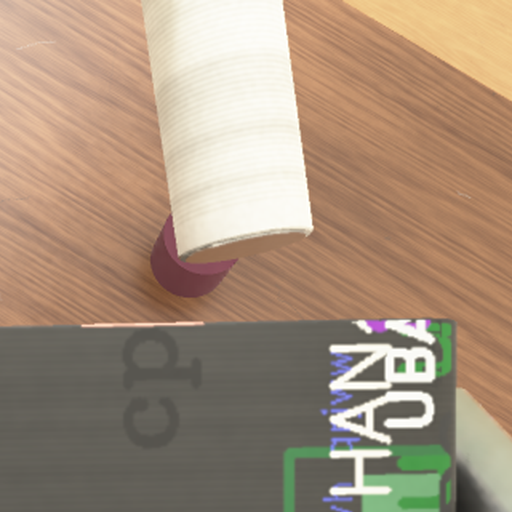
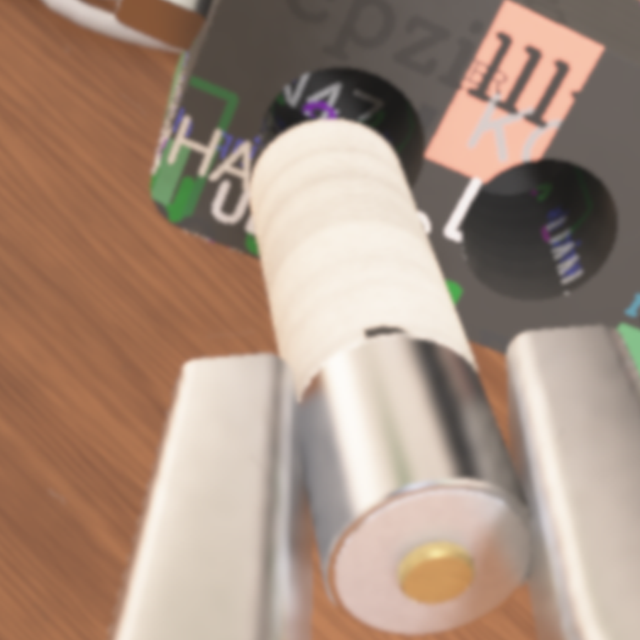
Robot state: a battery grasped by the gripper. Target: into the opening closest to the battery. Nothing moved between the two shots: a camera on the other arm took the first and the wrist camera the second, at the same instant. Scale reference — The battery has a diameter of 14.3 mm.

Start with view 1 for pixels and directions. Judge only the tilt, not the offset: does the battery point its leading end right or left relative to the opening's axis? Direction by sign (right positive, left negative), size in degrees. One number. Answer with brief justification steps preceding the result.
Leading end at [244, 248]
20 mm back along its center line: [218, 64]
If it were straight, that would be at [243, 63]
The difference has a component of 25.1 px left
At about 9.64 px/mm, that's 25.1 / 9.64 = 2.6 mm
Its tail end leans asin(2.6 / 20) = 7° that way, so its leading end points right
Answer: 7

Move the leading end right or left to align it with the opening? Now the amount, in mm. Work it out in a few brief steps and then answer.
Leading end at [244, 248], opening at [228, 345]
Gap along the axis ≈ 10.7 mm
Pushed straight in, it lands at [245, 345]
Its miss has a component of 16.1 px right
Scale that way ≈ 9.41 px/mm
Offset = 16.1 / 9.41 = 1.7 mm
Answer: left, 1.7 mm

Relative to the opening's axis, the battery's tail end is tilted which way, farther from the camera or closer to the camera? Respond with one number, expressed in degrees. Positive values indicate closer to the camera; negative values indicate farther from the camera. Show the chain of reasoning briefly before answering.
Leading end at [244, 248]
20 mm back along its center line: [218, 64]
If it were straight, that would be at [243, 63]
The difference has a component of 4.5 px closer to the camera
At about 3.9 px/mm, that's 4.5 / 3.9 = 1.2 mm
Its tail end leans asin(1.2 / 20) = 3° that way, so its leading end points farther from the camera
Answer: 3
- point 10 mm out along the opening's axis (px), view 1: [228, 254]
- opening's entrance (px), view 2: [342, 148]
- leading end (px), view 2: [326, 190]
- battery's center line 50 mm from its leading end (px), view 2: [434, 566]
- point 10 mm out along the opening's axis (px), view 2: [343, 194]
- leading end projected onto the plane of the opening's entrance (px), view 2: [326, 141]
